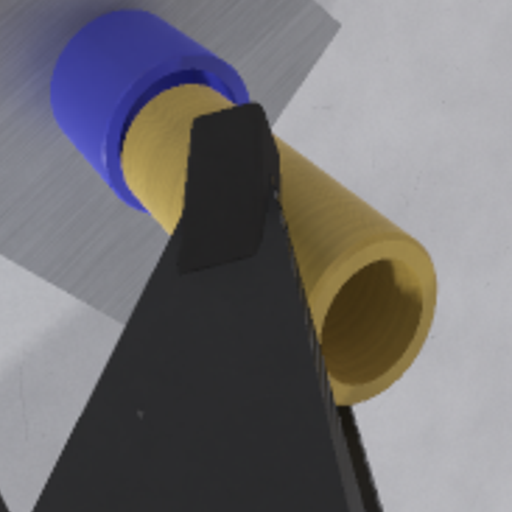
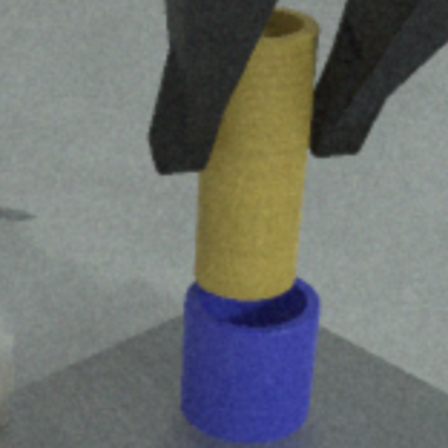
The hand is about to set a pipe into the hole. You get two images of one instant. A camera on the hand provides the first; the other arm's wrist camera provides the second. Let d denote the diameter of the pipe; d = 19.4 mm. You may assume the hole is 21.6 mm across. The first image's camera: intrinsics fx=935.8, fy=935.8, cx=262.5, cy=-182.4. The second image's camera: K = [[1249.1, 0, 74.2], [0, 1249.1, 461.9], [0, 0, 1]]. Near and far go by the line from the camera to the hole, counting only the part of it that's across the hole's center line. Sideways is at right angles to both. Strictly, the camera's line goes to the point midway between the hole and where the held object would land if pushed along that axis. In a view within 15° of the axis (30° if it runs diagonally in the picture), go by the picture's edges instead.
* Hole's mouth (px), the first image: (181, 134)
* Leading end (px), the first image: (180, 145)
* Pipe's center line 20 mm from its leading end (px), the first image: (245, 204)
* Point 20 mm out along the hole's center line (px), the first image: (241, 187)
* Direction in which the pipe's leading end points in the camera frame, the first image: [-0.51, -0.10, 0.85]
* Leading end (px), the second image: (244, 274)
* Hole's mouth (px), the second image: (252, 298)
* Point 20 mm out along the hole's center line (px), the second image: (259, 206)
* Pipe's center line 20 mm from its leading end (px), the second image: (251, 178)
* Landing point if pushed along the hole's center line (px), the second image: (242, 307)
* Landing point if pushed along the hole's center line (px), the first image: (160, 127)
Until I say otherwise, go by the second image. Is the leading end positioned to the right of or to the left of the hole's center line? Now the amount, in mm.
1.9 mm left
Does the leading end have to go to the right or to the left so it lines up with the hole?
Right
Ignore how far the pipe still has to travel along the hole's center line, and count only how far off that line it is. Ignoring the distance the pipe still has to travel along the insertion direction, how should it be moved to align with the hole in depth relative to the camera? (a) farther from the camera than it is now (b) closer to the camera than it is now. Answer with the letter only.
a
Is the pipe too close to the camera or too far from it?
Too close
